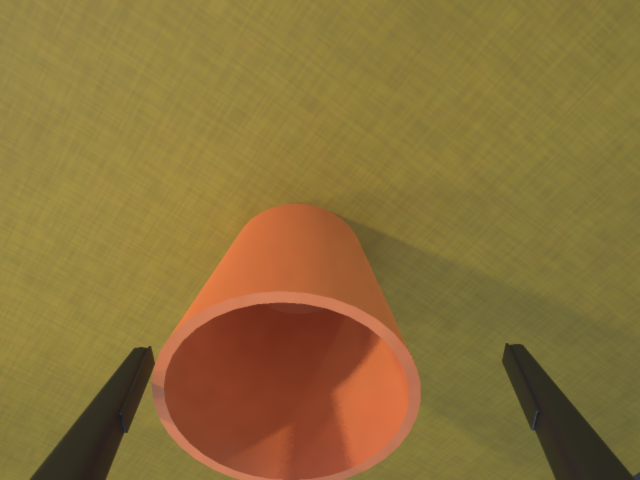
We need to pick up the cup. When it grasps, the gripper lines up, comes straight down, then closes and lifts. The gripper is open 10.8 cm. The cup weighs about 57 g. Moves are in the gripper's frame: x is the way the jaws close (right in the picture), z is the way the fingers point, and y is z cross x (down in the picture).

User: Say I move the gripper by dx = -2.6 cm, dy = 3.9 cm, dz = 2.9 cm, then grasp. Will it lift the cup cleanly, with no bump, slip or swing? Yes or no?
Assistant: No

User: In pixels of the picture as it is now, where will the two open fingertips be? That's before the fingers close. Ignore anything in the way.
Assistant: (124, 380) and (398, 378)

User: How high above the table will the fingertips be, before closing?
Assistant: 3.5 cm

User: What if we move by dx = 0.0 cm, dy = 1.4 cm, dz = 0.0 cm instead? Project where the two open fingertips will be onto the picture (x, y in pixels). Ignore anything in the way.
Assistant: (160, 387) and (496, 384)

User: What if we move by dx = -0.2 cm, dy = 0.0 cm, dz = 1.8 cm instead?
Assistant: (163, 318) and (481, 315)

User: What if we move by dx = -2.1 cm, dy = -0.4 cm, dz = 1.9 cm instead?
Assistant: (104, 307) and (424, 304)

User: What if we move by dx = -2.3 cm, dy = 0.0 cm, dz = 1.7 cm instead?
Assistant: (99, 320) and (418, 317)

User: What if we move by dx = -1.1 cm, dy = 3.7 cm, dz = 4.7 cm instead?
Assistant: (175, 346) and (430, 344)

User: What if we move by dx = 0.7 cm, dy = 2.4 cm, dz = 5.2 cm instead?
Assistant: (215, 313) and (474, 311)

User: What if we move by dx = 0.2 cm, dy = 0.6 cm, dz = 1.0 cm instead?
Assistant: (171, 346) and (497, 344)

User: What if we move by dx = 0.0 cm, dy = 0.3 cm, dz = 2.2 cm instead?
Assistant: (173, 319) and (482, 316)
